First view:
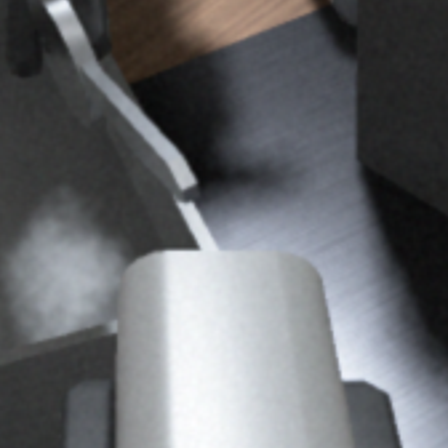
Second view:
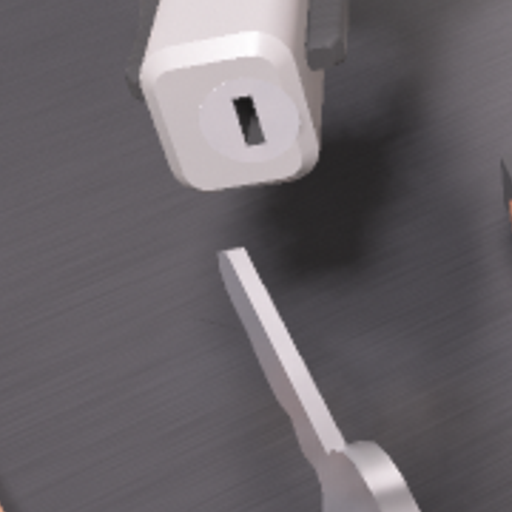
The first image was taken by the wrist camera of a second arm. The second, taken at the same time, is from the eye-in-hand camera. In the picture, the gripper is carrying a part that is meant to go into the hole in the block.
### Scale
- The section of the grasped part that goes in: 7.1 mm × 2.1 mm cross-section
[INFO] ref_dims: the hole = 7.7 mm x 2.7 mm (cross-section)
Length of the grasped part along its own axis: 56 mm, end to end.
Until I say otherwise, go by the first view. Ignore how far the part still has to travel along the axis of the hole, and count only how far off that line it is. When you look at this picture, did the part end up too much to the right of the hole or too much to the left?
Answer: right

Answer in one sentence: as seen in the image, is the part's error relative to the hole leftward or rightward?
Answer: Its error is rightward.

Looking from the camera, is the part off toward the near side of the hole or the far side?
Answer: Far side

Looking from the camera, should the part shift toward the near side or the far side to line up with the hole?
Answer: Near side

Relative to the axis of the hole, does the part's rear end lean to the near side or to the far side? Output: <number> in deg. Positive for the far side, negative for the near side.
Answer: 6

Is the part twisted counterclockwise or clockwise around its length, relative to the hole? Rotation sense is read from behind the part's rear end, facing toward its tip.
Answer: Clockwise

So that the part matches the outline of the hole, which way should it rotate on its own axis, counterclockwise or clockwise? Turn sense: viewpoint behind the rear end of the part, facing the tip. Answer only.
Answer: Counterclockwise

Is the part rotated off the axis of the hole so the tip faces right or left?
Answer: Right

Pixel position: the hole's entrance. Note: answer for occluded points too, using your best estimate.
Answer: [190, 325]

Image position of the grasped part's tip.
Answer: [191, 193]

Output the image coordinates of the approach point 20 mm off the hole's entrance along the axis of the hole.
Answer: [183, 204]

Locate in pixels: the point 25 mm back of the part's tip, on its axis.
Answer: [115, 109]

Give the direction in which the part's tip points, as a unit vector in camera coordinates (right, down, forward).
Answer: [0.38, 0.32, -0.87]

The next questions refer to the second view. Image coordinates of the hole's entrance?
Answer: [249, 121]

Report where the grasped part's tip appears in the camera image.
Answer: [227, 256]

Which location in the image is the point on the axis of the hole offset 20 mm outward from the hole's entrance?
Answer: [235, 215]

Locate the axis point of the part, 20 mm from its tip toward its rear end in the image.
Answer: [287, 376]

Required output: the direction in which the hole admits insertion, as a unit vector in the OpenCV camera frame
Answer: [0.06, -0.57, 0.82]

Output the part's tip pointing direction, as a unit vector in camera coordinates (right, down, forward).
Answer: [-0.34, -0.56, 0.76]

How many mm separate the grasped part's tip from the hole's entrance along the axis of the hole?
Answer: 24.8 mm

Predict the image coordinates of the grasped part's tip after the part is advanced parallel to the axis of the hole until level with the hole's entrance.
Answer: [244, 135]

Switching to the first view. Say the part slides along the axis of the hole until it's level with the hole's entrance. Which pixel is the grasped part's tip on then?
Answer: [201, 340]
